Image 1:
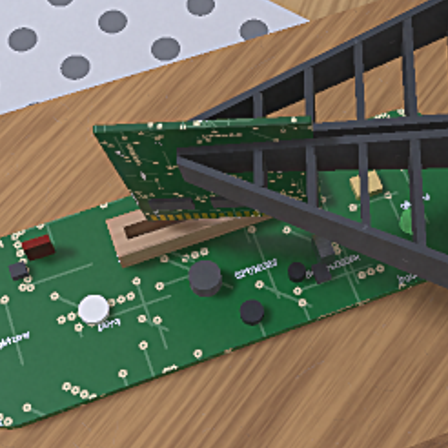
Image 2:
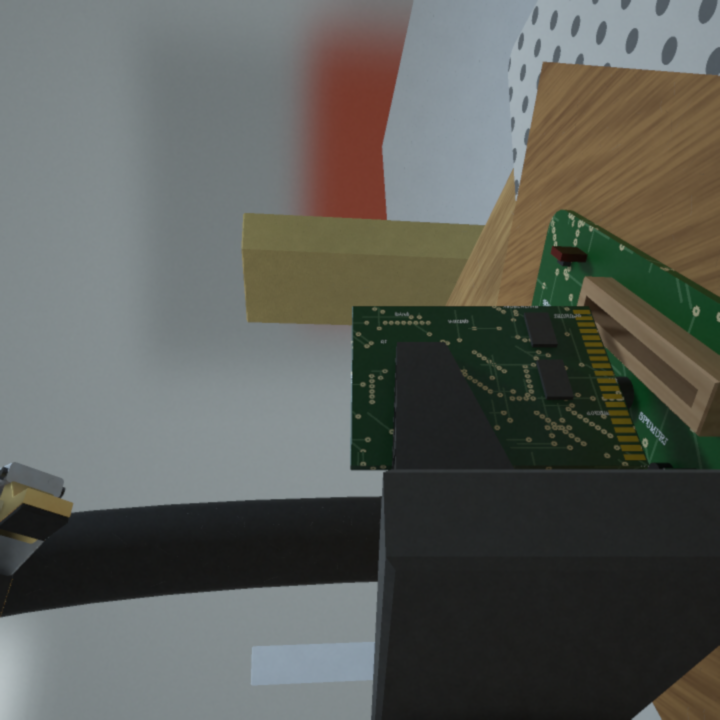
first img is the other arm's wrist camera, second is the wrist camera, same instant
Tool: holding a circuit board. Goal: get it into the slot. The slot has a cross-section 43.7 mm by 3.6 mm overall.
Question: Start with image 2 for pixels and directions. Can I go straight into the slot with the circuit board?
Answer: Not yet. Swing the circuit board's tail end 7 degrees closer to the camera, pivoting on its leading end. Twist it 20 degrees counterclockwise, as seen from its tail end. Shift the circuit board 7 mm up in the image and 1 mm farther from the camera. Then guide it straight in.
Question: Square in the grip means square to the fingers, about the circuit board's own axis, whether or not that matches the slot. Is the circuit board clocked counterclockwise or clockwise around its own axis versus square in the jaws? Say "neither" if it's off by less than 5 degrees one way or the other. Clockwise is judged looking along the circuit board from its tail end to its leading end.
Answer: neither
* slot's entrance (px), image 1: [212, 204]
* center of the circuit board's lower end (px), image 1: [235, 214]
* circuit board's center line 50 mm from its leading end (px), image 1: [203, 128]
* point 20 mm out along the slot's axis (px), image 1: [206, 165]
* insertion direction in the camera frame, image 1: [-0.03, 0.43, 0.90]
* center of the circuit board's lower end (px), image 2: [615, 379]
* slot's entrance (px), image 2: [630, 343]
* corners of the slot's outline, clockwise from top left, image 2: [586, 295], [698, 389], [691, 408], [582, 309]
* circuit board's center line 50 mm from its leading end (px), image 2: [362, 379]
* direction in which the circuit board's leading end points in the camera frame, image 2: [1.00, 0.00, 0.00]
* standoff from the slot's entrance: 4 mm
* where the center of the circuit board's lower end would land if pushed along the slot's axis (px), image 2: [632, 379]
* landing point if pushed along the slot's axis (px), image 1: [235, 220]
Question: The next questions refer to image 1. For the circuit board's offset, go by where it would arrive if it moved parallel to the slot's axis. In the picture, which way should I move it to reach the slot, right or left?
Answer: left
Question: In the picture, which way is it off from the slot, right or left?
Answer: right
